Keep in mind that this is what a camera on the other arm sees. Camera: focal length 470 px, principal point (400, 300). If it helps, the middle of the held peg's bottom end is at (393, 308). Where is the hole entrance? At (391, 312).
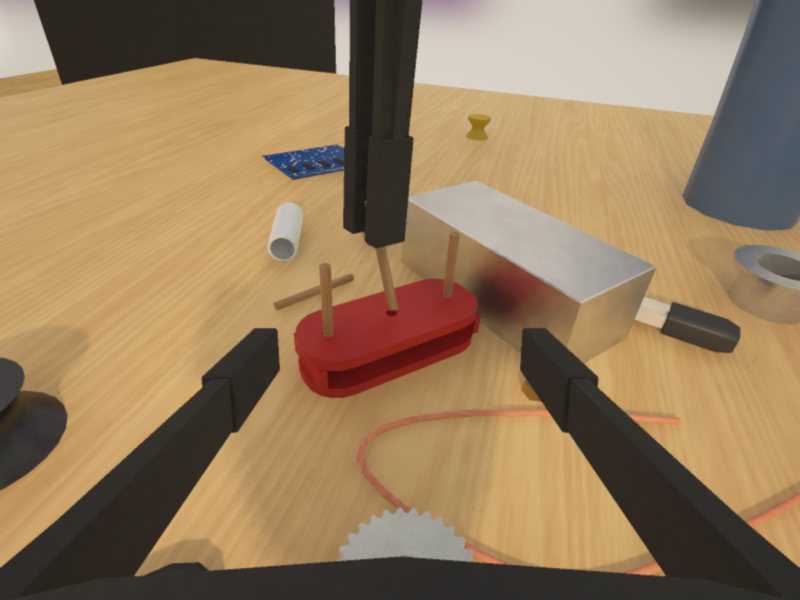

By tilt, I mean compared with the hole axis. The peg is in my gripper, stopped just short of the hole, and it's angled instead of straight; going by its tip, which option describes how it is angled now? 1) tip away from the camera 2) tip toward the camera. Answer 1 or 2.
2

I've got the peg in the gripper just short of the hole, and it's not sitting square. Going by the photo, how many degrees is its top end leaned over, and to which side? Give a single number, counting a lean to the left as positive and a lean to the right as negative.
14°

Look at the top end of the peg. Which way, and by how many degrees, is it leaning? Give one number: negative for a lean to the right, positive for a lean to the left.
+14°

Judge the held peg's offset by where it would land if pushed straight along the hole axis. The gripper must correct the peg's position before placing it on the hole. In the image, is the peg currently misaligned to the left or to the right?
To the right

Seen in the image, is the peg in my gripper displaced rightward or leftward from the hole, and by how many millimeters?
Rightward, 1 mm

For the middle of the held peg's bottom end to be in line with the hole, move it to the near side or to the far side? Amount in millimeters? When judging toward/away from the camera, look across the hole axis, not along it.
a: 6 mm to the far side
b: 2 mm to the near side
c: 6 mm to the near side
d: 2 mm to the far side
d
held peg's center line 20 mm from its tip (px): (383, 261)
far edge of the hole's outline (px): (391, 309)
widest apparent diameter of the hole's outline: 12 px
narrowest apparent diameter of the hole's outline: 7 px
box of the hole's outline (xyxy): [385, 309, 397, 316]
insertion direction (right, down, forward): [-0.05, 0.82, 0.57]
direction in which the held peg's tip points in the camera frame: [0.19, 0.93, 0.31]
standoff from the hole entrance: 4 mm
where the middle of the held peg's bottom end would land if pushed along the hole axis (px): (393, 316)
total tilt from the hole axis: 21°
